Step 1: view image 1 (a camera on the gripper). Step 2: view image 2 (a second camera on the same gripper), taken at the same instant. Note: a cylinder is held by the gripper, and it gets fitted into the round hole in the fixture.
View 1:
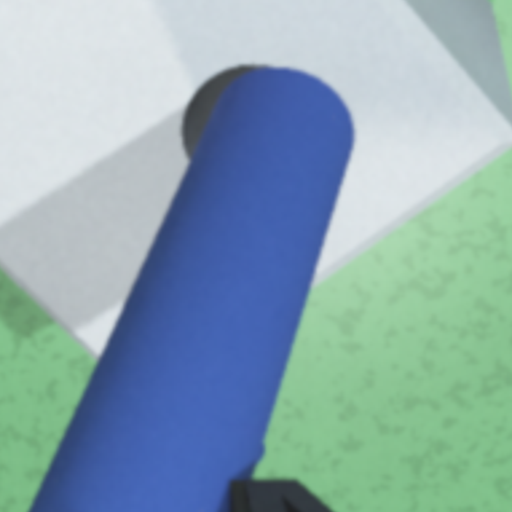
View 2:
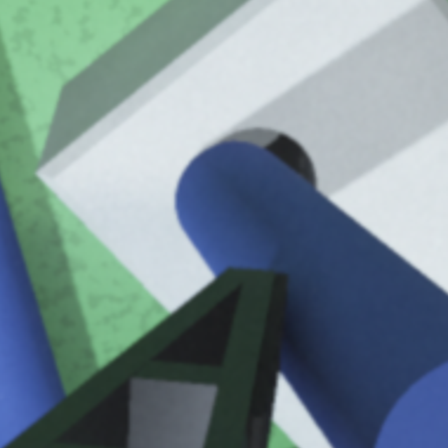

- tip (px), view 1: [282, 131]
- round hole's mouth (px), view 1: [254, 133]
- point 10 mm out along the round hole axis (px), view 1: [247, 170]
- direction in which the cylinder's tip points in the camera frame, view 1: [0.29, -0.61, 0.74]
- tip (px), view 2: [233, 199]
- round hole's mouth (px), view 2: [257, 185]
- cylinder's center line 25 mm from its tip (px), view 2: [275, 243]
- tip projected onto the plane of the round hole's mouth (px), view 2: [232, 193]
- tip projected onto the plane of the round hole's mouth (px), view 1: [283, 124]

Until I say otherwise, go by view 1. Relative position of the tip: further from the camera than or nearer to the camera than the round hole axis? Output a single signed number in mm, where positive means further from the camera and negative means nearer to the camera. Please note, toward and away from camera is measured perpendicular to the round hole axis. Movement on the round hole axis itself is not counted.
-1.6

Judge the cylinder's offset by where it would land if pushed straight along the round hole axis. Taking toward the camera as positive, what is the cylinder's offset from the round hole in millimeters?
1.6 mm

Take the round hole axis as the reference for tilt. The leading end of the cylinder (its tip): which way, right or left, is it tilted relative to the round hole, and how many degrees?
Right, 7.1°

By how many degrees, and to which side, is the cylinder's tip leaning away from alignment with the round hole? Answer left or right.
7.1 degrees, right

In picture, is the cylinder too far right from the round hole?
Yes

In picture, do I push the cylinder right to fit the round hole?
No

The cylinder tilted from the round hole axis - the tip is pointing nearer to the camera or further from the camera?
nearer

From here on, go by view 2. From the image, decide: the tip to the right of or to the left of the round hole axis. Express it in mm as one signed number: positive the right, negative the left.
-3.4

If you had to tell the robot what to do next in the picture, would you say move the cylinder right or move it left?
I'd say move it right.
